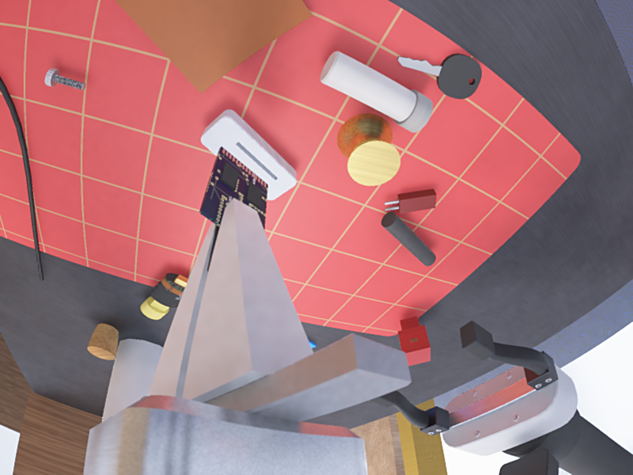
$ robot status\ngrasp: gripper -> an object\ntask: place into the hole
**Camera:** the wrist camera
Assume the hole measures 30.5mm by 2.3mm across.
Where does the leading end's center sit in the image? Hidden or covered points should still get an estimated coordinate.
(244, 166)
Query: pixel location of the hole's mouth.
(257, 161)
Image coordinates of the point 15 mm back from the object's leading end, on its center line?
(240, 186)
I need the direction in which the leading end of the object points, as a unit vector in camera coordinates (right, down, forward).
[-0.05, -0.71, 0.70]
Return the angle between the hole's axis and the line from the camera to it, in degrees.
33°
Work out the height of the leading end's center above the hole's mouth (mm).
18 mm
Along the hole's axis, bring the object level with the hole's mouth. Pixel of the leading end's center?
(248, 146)
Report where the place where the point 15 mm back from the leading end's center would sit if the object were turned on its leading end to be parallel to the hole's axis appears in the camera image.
(240, 186)
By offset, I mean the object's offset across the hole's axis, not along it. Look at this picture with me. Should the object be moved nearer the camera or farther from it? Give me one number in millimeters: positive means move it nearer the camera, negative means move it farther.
-8 mm
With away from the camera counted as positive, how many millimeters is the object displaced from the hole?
-8 mm
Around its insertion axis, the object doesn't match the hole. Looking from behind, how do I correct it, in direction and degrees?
Clockwise by 2°
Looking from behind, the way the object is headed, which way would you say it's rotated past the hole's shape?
Counterclockwise.
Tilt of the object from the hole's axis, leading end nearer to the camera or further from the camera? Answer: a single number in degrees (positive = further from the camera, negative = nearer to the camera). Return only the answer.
0
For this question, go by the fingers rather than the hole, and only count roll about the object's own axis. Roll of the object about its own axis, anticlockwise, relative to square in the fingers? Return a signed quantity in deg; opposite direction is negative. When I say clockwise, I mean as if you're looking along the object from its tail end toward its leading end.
-8
